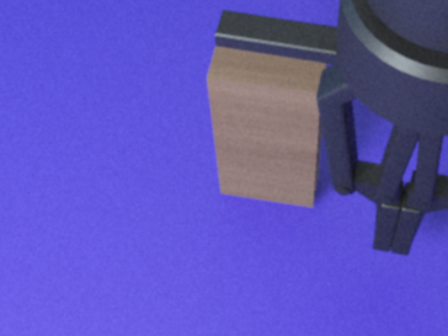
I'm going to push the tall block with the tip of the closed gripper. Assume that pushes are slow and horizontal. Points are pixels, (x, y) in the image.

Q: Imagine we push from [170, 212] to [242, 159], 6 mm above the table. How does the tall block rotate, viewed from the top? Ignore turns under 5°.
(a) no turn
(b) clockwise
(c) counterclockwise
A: b

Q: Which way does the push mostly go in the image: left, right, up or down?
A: right
